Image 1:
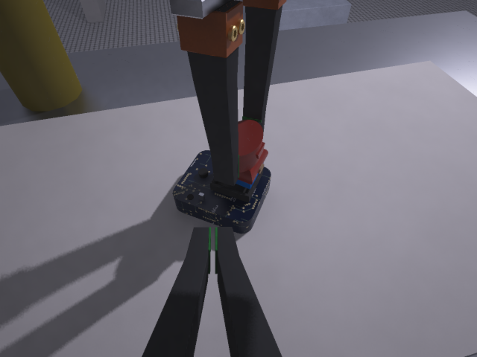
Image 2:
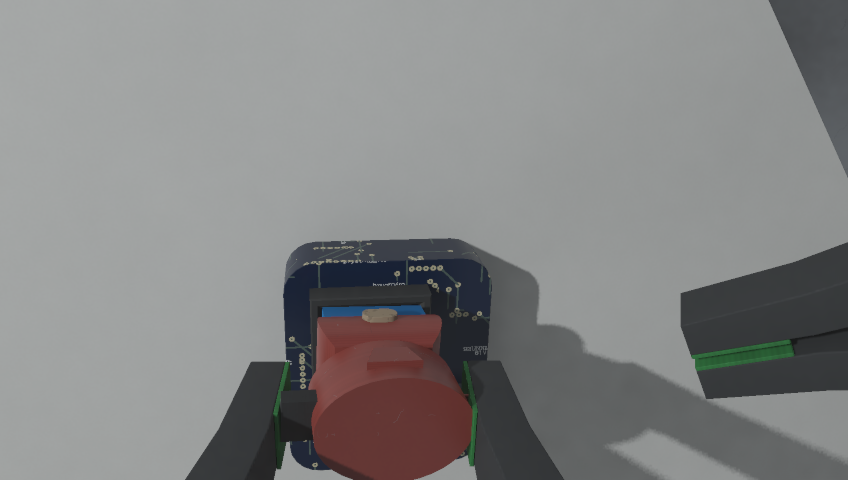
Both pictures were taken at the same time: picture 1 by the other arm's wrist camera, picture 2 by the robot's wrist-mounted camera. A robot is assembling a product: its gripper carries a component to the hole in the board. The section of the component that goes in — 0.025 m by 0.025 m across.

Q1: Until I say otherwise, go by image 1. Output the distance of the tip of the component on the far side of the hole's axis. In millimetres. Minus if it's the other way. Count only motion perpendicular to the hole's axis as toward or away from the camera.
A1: 0

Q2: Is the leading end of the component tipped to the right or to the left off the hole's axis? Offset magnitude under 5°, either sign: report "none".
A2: none

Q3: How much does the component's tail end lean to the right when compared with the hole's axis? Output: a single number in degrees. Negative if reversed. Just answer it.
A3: 1

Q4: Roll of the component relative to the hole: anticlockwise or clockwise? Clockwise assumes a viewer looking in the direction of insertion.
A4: Clockwise

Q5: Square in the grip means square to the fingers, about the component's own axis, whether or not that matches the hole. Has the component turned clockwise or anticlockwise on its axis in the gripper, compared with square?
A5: Clockwise

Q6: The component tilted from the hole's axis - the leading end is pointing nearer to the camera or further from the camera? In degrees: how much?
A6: 4° further

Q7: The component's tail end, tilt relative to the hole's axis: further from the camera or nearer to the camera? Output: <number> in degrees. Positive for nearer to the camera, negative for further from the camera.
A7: 4

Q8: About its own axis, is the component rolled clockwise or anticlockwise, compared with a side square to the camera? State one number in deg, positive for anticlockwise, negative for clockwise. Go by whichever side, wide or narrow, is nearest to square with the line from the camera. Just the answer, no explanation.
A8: -23
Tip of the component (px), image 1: (241, 171)
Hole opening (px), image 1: (237, 175)
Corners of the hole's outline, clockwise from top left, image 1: (228, 159), (258, 168), (246, 192), (215, 182)
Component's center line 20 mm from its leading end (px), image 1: (242, 154)
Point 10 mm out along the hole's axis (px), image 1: (237, 166)
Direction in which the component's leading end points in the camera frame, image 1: [-0.01, 0.59, 0.81]
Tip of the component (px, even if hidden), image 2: (369, 349)
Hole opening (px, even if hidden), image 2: (371, 351)
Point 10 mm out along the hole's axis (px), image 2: (374, 370)
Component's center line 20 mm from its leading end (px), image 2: (381, 387)
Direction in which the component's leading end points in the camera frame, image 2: [-0.22, -0.29, 0.93]
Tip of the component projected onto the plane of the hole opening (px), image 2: (367, 340)
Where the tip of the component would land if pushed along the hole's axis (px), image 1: (241, 175)

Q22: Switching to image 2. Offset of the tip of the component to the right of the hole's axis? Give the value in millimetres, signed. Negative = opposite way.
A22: 0
